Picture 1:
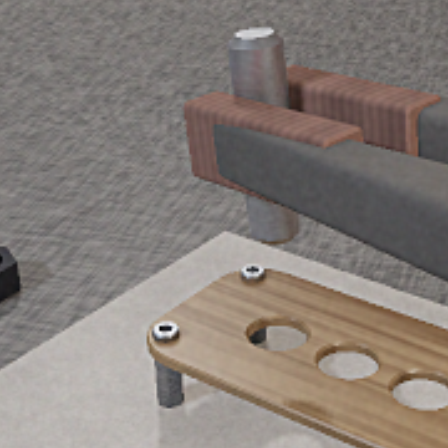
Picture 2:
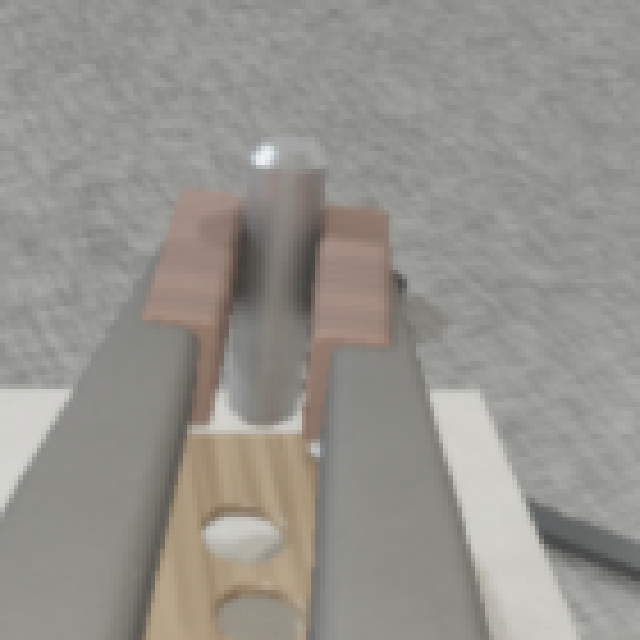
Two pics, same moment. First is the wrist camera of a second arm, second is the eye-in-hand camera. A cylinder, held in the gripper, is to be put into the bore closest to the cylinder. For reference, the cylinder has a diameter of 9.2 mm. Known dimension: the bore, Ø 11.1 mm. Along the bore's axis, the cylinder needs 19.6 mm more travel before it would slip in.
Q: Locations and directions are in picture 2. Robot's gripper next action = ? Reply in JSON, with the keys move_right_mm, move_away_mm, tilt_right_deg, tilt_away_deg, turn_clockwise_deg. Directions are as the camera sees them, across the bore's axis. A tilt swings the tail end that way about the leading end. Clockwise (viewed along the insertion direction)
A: {"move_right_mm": 0.0, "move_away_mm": -0.3, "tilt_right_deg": 1, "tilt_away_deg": -6, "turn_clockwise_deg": 0}
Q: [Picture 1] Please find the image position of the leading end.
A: (276, 237)
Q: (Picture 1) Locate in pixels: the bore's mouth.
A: (278, 332)
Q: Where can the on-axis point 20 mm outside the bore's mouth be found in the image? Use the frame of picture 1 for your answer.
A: (277, 236)
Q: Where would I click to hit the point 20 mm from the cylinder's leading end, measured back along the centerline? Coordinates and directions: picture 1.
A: (264, 128)
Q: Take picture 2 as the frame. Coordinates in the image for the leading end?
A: (261, 414)
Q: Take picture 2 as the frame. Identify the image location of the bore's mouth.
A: (245, 532)
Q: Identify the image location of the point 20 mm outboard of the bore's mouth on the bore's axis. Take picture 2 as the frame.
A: (261, 413)
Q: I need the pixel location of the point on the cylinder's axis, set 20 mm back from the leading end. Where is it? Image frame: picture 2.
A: (276, 269)
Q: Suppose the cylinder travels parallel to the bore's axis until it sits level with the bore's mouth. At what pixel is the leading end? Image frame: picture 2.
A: (245, 531)
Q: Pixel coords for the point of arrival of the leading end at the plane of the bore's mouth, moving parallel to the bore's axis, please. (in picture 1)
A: (277, 332)
